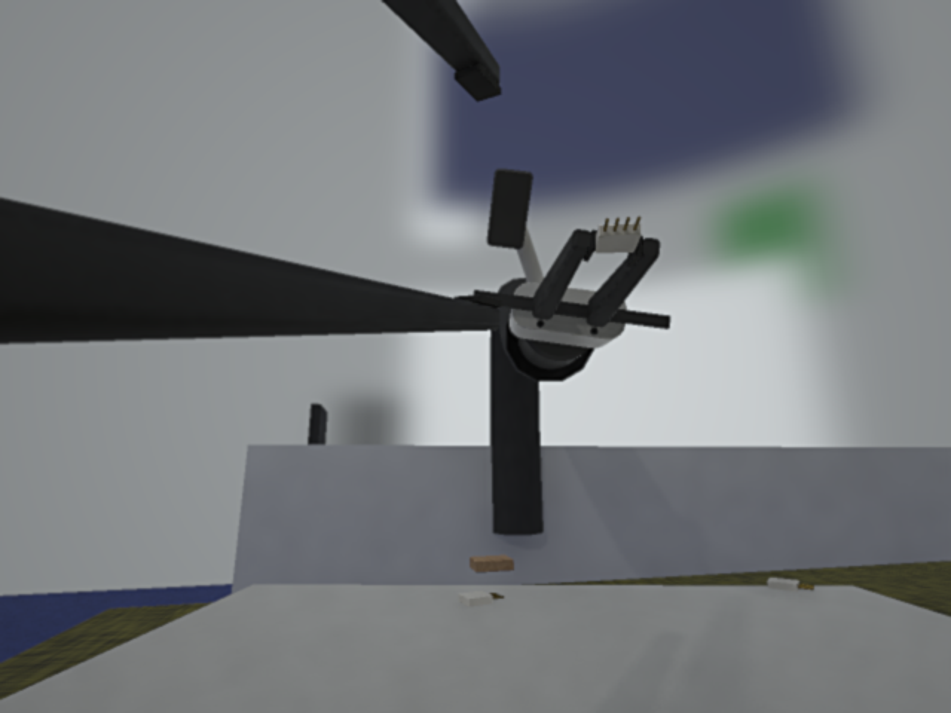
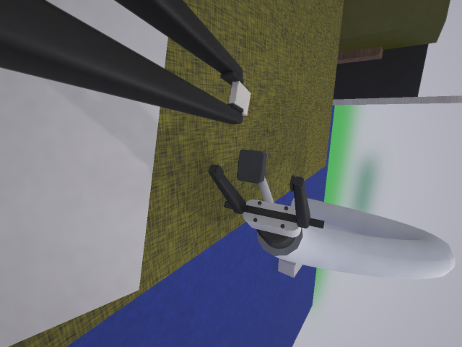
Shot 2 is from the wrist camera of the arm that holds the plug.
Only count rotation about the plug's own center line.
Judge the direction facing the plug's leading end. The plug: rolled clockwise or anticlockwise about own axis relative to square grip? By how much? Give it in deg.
anticlockwise, 7°
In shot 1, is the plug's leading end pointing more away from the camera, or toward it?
toward
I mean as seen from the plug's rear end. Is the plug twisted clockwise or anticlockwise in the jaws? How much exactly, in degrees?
clockwise, 7°
